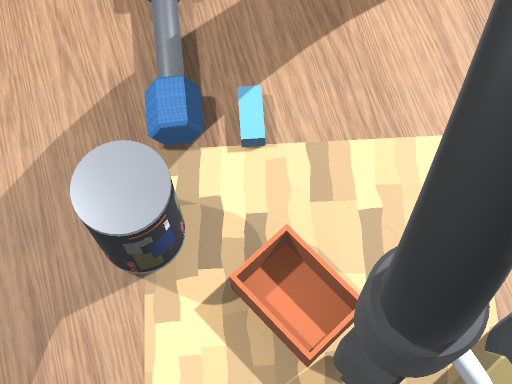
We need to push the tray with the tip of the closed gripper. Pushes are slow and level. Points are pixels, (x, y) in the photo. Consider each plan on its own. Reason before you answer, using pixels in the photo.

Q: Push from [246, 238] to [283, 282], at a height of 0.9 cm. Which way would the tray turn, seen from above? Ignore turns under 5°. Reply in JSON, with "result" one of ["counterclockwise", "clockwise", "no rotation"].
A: Center of mass: [296, 296]
Looking along the push, its line passes 0.1 cm left of the center of mass.
That leaves almost no lever to turn it.
Answer: {"result": "no rotation"}

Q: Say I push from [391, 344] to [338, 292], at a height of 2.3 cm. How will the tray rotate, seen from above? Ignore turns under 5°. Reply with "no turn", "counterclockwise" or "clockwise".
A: Center of mass: [296, 296]
Looking along the push, its line passes 2.6 cm right of the center of mass.
Pushing on the right turns it counterclockwise.
Answer: counterclockwise
